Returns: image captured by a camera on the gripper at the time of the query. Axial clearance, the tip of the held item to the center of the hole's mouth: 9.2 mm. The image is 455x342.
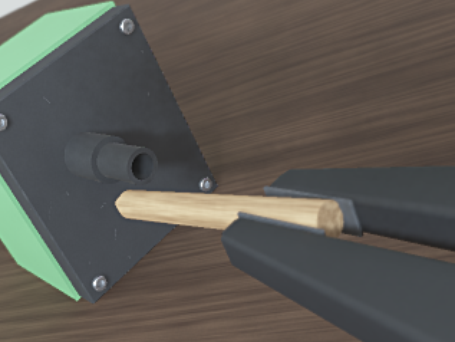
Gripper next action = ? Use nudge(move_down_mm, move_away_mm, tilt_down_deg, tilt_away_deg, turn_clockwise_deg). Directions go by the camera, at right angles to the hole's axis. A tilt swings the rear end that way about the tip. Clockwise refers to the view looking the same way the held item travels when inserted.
nudge(-11.2, 11.5, 7, 0, 0)

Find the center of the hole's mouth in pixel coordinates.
(142, 166)

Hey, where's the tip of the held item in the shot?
(119, 203)

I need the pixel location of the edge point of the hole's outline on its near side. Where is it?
(132, 163)

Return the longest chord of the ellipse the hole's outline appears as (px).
27 px

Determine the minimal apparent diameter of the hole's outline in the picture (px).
22 px

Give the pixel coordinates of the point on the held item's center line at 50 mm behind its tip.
(276, 216)

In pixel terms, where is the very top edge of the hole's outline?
(146, 153)

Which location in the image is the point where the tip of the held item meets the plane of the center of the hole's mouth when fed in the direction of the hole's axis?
(100, 197)

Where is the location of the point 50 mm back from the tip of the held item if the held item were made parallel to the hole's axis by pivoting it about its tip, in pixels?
(271, 250)
